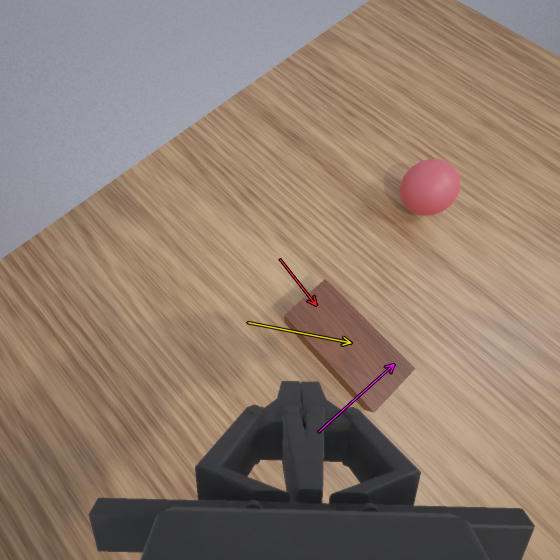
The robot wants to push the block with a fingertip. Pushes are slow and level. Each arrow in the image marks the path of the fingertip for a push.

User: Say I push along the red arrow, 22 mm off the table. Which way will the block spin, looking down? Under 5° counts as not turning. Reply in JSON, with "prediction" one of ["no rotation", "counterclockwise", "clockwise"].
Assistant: {"prediction": "no rotation"}
